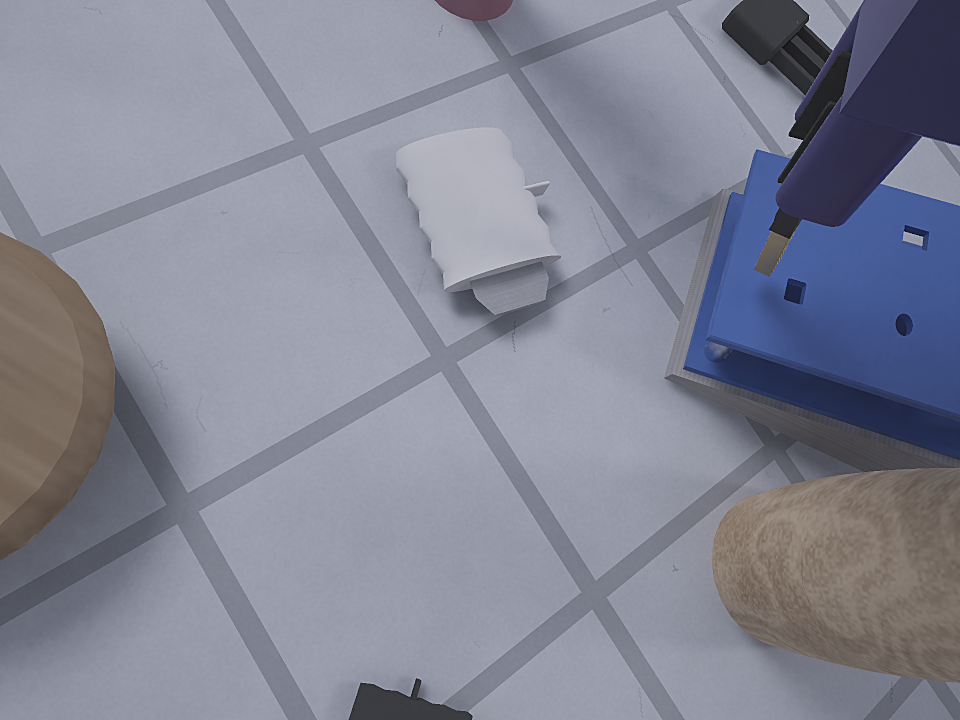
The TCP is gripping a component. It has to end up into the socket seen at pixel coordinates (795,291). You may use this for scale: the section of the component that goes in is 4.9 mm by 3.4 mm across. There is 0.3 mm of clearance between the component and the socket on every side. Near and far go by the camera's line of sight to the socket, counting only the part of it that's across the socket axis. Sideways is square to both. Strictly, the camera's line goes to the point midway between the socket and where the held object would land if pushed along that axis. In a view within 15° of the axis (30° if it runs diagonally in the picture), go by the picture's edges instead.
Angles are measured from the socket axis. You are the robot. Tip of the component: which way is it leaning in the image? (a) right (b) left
a
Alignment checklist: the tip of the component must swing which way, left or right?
left
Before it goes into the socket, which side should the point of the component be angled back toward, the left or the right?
It should be angled back toward the left.
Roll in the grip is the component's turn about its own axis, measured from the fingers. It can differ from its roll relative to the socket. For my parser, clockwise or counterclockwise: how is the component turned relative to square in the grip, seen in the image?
clockwise
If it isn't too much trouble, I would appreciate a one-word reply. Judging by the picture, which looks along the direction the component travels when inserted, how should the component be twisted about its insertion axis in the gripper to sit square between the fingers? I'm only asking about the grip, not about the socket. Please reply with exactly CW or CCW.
CCW
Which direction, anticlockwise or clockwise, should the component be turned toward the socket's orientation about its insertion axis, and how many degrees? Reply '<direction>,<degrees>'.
anticlockwise,16
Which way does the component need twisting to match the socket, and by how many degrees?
Counterclockwise, 16°
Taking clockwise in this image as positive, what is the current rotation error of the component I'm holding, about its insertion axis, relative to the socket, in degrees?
+16°
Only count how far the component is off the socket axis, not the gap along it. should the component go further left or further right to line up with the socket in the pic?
further right
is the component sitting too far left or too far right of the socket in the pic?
too far left
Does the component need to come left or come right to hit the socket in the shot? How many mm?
Right, 7.6 mm
